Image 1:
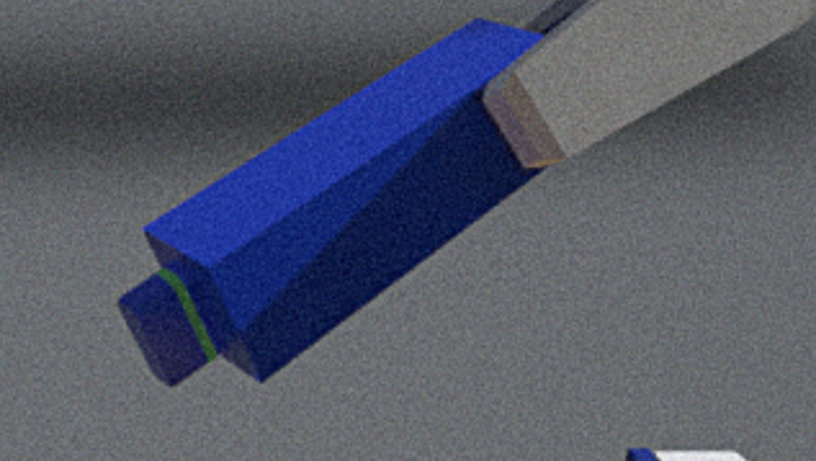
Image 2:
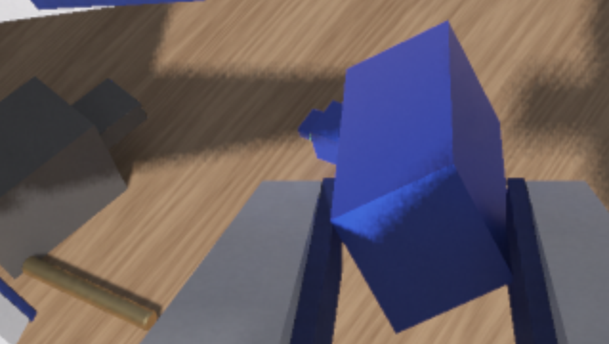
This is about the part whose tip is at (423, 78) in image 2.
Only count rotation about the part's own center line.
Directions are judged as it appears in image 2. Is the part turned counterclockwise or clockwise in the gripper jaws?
counterclockwise
